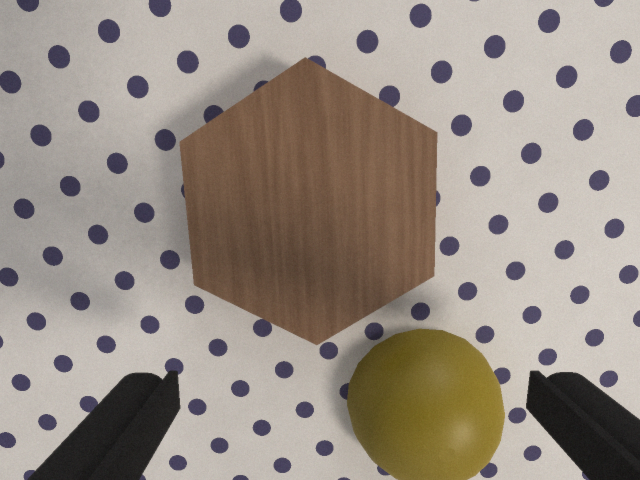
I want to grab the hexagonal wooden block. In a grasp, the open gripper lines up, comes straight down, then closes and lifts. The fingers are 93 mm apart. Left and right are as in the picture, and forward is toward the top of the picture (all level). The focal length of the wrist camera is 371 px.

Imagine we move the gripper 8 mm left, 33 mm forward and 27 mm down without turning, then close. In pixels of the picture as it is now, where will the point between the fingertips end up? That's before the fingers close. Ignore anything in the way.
(321, 246)

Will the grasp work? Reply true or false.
true

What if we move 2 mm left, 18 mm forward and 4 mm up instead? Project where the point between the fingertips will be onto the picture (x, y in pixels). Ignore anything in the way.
(348, 332)

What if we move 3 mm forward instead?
(353, 379)

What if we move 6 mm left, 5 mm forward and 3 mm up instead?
(331, 377)

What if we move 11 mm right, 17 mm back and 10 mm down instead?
(384, 420)
